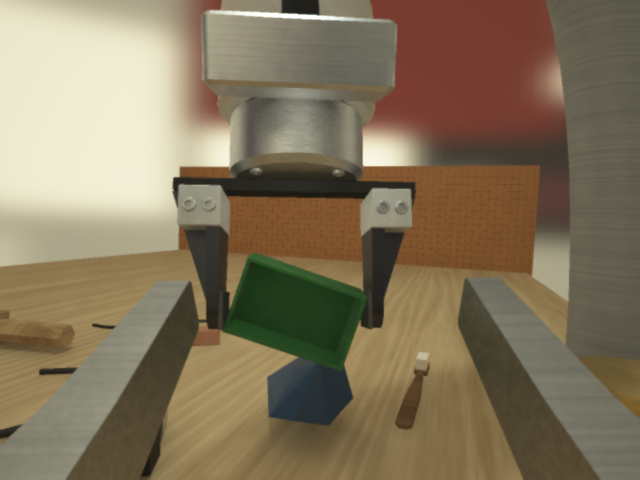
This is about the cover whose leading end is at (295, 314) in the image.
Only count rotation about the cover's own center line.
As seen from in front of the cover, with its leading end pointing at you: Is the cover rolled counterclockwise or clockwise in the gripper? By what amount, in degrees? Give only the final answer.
19° clockwise
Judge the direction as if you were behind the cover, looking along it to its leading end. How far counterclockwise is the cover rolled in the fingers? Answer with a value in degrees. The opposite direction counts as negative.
19
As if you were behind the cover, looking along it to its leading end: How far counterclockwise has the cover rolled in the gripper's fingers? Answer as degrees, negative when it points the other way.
19
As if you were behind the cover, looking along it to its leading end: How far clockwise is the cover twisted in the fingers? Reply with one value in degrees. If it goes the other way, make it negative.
-19
